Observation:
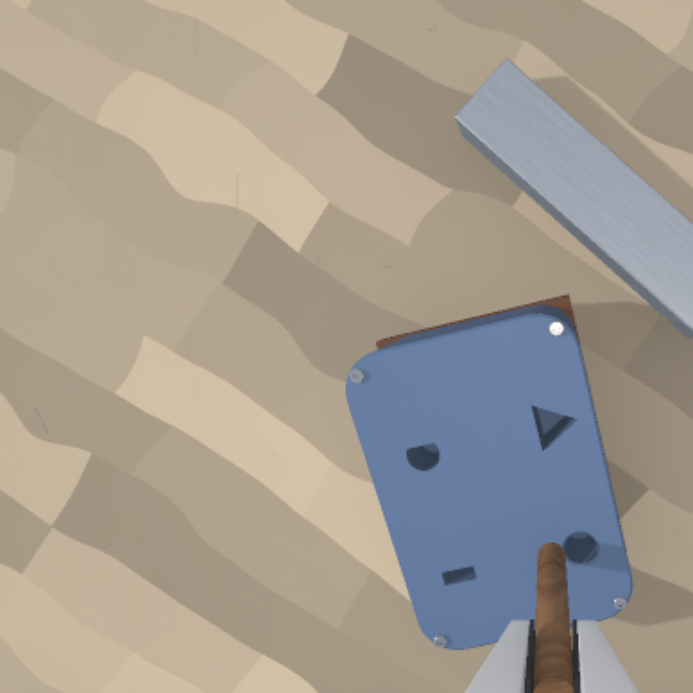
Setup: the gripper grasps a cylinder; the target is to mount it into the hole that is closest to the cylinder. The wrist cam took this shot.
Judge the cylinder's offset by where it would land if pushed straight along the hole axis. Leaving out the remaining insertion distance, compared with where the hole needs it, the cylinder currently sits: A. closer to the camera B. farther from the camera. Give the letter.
A
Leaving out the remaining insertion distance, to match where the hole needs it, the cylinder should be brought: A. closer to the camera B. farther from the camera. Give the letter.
B
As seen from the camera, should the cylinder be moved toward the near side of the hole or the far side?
far
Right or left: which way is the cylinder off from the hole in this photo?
It's off to the left.
